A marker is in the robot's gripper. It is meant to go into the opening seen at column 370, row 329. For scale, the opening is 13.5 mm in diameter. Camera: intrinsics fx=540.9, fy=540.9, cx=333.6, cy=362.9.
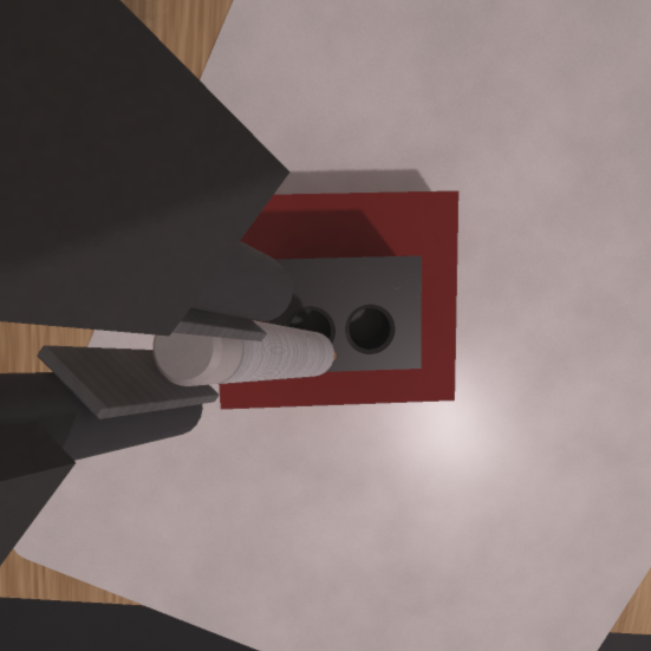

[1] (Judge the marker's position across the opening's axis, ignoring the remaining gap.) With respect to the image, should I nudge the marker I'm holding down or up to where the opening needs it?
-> up
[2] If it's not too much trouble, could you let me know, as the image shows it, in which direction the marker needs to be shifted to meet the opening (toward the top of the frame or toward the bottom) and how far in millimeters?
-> Toward the top of the frame, 8 mm
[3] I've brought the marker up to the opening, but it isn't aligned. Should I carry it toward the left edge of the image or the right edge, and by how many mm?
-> The right edge, 11 mm
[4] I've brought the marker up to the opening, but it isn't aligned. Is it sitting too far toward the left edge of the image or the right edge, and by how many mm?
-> The left edge, 11 mm
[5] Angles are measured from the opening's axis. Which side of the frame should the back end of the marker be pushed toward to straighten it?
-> Right
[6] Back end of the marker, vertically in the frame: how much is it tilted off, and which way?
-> 11°, up
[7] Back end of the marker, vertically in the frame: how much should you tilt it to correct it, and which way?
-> 11°, down
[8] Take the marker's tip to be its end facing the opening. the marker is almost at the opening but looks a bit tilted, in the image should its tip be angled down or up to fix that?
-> its tip should be angled up.
